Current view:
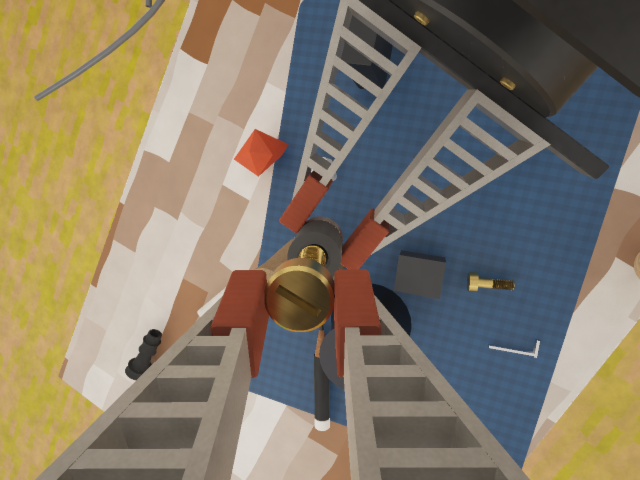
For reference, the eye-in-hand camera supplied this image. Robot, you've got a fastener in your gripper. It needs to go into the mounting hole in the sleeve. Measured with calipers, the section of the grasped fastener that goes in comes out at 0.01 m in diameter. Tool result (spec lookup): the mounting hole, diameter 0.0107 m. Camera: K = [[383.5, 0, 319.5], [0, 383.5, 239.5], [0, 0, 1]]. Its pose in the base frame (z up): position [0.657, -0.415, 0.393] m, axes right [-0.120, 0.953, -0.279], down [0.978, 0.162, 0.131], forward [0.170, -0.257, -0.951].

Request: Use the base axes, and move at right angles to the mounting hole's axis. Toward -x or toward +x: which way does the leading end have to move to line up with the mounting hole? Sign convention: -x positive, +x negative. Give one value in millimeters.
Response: -2
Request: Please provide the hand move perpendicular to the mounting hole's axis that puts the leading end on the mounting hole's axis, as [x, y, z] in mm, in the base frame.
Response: [1.7, 0.1, -0.2]
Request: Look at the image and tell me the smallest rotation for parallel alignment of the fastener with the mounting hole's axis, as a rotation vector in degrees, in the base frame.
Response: [0, 0, 0]
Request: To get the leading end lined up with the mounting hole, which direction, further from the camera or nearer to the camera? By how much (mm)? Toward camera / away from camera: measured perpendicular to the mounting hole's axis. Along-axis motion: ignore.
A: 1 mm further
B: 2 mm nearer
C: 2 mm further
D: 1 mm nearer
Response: C
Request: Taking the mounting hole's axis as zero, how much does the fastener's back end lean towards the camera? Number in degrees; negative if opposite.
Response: 0
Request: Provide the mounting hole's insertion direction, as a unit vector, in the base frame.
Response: [-0.08, -0.21, -0.97]
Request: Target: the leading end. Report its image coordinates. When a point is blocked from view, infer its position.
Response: (312, 258)
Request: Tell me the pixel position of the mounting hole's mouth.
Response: (314, 258)
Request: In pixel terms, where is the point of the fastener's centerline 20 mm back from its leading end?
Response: (306, 276)
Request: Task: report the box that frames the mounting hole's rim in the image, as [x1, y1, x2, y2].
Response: [300, 244, 328, 271]
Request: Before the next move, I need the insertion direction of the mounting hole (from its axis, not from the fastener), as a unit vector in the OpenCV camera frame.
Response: [0.08, -0.24, 0.97]
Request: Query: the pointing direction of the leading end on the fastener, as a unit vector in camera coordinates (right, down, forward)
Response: [0.08, -0.24, 0.97]
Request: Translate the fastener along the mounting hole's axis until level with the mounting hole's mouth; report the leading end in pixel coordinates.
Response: (314, 253)
